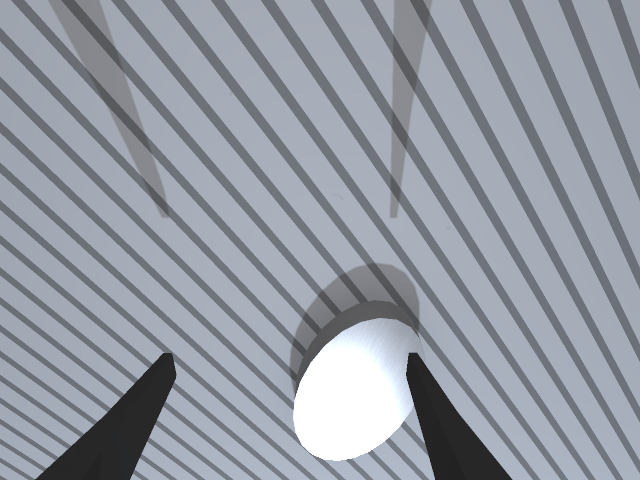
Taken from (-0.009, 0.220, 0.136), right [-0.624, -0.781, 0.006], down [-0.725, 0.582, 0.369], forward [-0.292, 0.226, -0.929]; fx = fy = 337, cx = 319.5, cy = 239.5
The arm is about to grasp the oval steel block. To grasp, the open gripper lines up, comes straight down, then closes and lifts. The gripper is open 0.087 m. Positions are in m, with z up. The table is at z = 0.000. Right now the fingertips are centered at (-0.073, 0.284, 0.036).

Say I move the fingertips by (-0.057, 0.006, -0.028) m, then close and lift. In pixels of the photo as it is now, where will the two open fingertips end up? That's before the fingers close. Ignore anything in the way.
(272, 400) and (444, 399)

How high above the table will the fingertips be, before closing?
0.008 m

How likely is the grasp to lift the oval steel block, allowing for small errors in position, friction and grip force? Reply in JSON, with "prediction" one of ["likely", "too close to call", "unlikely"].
{"prediction": "likely"}

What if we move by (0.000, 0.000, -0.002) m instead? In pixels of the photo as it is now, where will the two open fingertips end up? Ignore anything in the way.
(176, 361) and (406, 360)

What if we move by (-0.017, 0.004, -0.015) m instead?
(211, 367) and (412, 366)

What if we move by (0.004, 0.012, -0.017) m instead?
(164, 343) and (369, 342)

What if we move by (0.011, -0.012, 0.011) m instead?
(160, 349) and (426, 348)

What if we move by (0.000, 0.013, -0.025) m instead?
(177, 338) and (369, 338)
